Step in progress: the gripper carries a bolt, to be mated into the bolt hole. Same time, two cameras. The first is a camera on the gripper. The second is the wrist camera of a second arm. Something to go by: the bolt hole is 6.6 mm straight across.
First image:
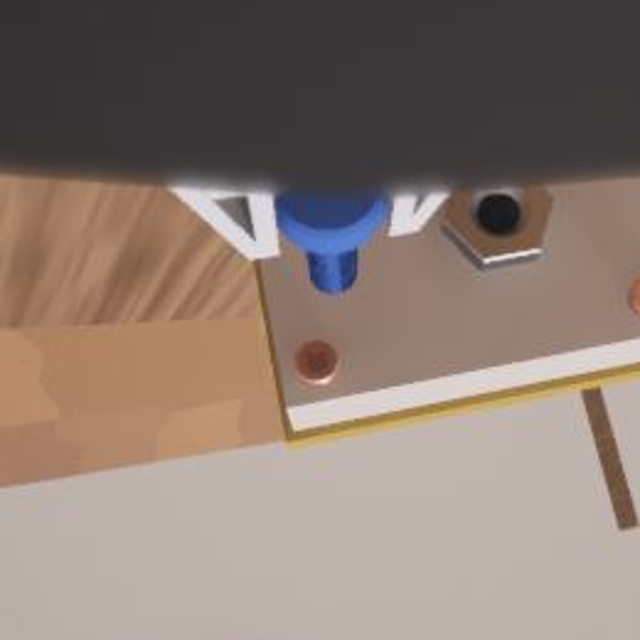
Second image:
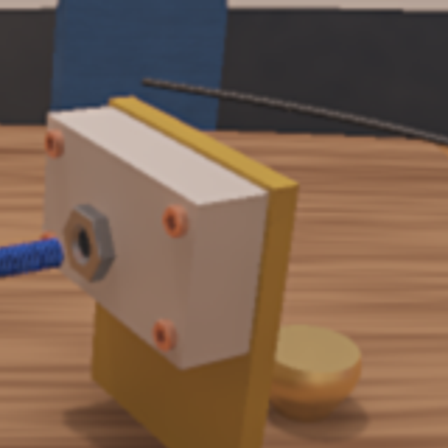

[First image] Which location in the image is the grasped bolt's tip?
[333, 272]
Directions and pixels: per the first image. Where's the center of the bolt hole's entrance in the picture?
[500, 209]
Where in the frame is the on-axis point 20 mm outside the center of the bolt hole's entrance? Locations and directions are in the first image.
[522, 145]
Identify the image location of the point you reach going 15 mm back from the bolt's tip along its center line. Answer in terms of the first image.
[330, 223]
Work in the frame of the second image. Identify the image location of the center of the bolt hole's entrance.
[80, 244]
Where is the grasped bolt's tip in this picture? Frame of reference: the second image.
[57, 252]
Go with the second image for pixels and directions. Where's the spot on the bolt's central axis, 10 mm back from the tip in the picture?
[9, 261]
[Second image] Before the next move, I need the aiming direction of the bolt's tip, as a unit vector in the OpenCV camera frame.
[0.84, -0.15, 0.52]
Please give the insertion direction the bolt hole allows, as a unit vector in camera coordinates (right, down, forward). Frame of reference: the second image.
[0.84, -0.15, 0.52]
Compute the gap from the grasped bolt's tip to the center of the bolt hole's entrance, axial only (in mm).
21.3
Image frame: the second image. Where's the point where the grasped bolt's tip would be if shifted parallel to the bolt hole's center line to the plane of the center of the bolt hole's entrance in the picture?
[150, 236]
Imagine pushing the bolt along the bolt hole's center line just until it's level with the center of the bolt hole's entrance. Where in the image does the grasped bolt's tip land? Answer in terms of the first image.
[336, 324]
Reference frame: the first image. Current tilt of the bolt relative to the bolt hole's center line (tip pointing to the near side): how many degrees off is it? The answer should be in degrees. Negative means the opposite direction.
0
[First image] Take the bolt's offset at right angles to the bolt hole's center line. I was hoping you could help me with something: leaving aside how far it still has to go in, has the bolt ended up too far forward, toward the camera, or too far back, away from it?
forward
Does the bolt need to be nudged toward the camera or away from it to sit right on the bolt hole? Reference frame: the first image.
Away from it
